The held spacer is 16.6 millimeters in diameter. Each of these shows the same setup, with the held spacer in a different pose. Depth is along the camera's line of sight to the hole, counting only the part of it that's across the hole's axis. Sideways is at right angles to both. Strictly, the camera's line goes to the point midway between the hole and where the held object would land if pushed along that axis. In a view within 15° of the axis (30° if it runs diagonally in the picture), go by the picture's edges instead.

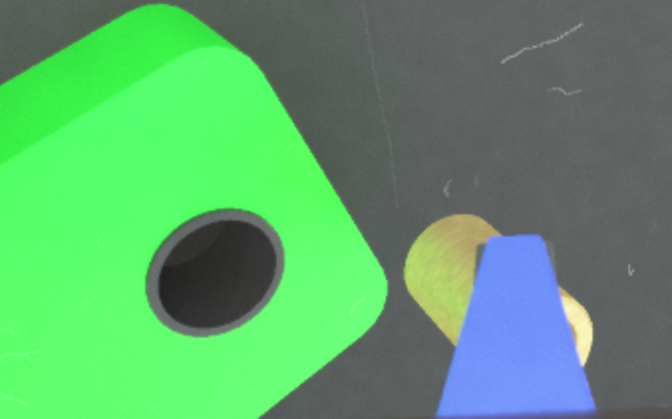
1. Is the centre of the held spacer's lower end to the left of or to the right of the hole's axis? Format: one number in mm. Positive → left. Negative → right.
-26

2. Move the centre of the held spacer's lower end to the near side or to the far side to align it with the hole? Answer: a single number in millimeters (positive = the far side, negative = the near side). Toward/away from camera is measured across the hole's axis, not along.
-20

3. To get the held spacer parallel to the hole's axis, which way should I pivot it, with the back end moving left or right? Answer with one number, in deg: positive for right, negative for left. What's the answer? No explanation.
4
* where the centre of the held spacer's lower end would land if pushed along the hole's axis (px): [412, 228]

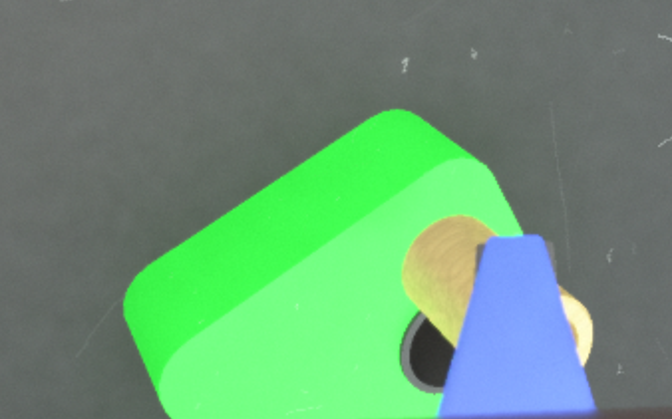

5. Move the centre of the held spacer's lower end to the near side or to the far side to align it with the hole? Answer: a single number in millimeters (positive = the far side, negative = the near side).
26

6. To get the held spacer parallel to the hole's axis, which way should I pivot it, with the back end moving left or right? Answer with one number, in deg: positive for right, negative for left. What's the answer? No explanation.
0
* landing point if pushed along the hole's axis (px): [409, 224]

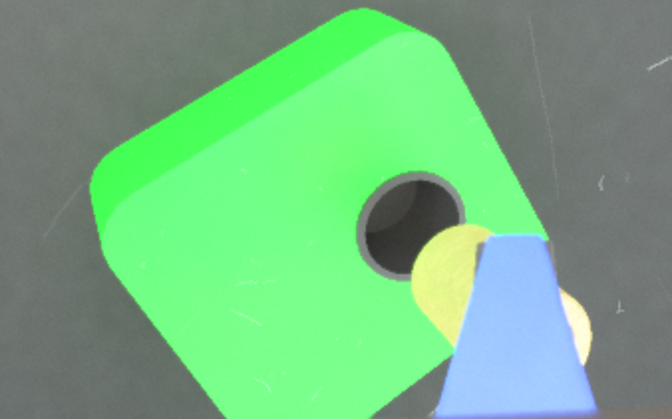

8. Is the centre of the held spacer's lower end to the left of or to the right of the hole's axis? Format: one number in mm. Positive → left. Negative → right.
0

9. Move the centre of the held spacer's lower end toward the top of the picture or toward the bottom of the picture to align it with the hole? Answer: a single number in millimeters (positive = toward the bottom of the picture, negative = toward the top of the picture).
0

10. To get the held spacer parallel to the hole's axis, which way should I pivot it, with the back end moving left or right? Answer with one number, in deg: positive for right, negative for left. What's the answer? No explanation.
0
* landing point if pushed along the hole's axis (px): [412, 227]

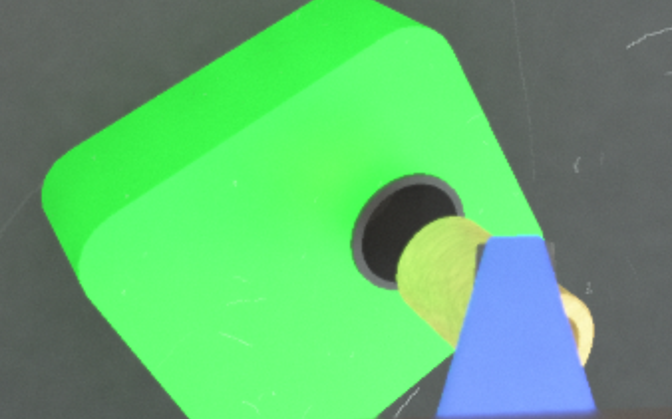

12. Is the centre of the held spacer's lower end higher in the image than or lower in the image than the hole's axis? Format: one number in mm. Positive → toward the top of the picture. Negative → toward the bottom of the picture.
0

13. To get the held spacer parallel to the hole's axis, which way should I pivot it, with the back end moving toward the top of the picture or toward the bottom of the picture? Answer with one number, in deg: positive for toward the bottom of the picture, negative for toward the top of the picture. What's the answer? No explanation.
0
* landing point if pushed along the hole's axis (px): [410, 236]

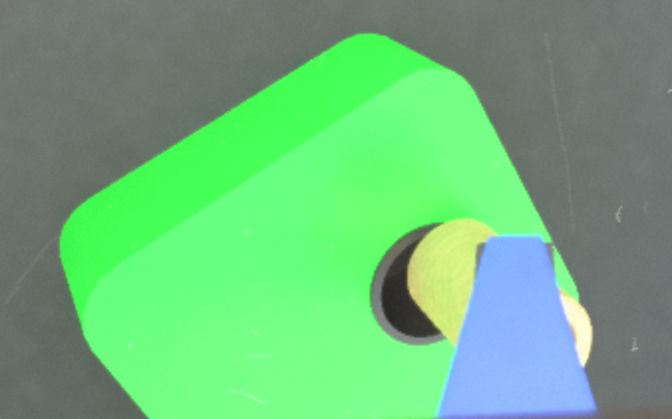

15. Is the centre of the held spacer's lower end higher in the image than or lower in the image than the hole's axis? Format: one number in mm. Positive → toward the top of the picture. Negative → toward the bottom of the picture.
4

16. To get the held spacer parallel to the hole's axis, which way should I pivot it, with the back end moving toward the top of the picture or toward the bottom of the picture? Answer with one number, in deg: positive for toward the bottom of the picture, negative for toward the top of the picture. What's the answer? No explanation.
-2
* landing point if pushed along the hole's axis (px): [452, 264]

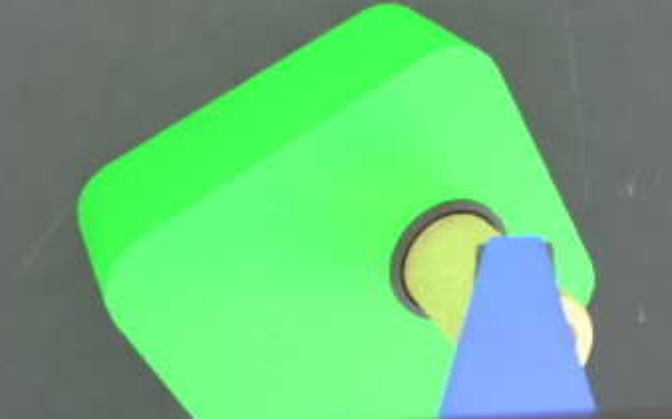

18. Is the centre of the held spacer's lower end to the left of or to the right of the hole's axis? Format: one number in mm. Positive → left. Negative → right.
0

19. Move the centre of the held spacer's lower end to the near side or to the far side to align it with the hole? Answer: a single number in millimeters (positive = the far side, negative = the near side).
0

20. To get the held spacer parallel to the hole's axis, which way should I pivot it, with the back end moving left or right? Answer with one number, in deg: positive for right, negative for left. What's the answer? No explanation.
0
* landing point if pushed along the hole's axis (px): [452, 261]
